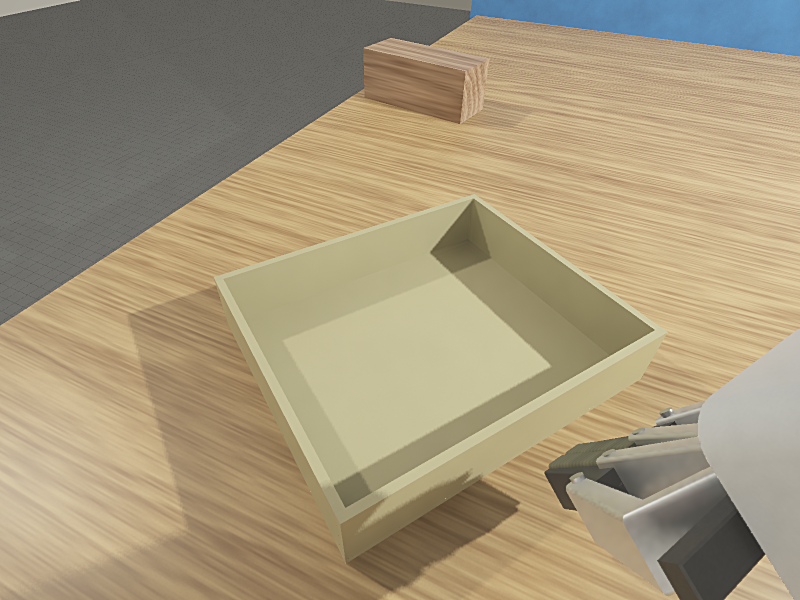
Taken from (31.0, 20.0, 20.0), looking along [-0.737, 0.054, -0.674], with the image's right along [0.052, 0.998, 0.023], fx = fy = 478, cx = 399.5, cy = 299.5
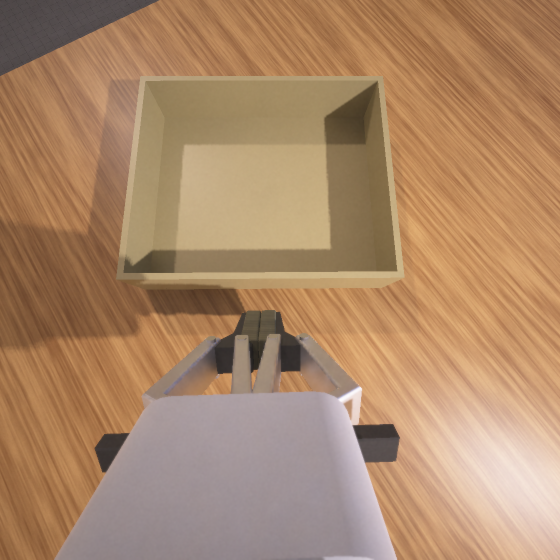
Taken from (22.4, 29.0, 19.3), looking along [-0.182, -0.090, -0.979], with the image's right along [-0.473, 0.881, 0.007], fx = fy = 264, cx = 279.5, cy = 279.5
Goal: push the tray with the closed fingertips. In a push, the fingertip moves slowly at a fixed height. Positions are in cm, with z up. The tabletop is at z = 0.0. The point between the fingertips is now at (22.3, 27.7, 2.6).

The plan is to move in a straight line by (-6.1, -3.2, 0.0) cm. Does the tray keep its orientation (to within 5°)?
Yes

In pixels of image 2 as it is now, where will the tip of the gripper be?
(264, 220)

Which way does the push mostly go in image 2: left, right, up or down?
up

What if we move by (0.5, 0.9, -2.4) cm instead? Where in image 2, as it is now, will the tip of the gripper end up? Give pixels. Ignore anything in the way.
(271, 337)

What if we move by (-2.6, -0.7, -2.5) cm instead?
(272, 288)

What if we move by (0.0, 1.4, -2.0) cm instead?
(281, 334)
